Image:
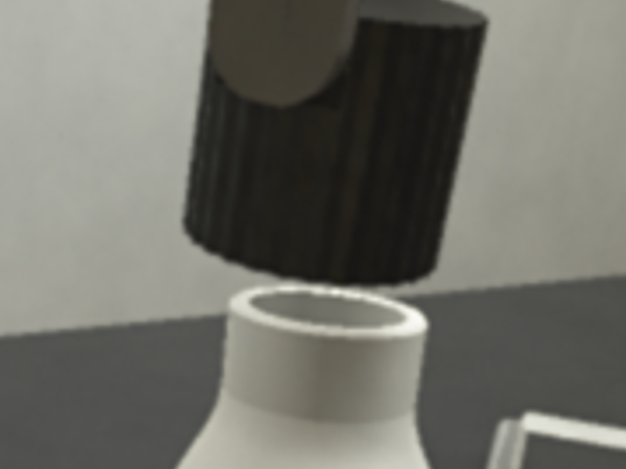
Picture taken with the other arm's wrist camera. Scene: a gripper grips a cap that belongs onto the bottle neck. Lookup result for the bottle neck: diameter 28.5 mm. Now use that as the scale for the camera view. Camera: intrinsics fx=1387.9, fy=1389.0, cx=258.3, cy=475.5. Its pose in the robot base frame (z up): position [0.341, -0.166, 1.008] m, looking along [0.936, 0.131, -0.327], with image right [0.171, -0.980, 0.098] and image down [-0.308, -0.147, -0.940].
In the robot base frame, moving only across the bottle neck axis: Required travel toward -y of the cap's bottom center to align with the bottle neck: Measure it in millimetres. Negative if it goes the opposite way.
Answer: 2.1
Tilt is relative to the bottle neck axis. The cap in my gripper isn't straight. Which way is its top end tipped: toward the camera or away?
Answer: Toward the camera.
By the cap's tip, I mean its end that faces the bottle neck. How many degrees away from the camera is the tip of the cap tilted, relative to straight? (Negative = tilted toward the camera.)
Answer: 7°
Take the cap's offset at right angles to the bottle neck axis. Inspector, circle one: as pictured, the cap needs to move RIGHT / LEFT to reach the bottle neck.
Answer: Right
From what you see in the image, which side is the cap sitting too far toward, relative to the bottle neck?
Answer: The left
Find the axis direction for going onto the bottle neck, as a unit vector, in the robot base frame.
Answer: [0.00, 0.00, -1.00]
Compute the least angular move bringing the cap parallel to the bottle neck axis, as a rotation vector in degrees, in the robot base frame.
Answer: [-4, 7, 0]
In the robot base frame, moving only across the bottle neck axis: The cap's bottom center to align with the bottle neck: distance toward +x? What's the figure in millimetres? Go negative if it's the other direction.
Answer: 13.3
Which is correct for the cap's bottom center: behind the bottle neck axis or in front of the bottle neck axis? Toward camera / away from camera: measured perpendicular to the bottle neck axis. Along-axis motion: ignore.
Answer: in front
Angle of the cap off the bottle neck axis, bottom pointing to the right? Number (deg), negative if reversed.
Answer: -3
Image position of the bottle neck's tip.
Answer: [328, 308]
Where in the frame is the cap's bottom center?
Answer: [309, 243]
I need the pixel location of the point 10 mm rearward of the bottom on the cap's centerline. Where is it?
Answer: [322, 169]
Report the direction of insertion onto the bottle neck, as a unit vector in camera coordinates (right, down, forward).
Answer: [-0.10, 0.94, 0.33]
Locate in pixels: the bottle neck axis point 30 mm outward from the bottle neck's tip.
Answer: [353, 94]
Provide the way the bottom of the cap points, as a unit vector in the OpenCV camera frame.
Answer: [-0.15, 0.88, 0.45]
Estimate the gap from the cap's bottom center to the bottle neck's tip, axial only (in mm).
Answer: 11.3
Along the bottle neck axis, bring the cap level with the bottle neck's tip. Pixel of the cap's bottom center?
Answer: [300, 325]
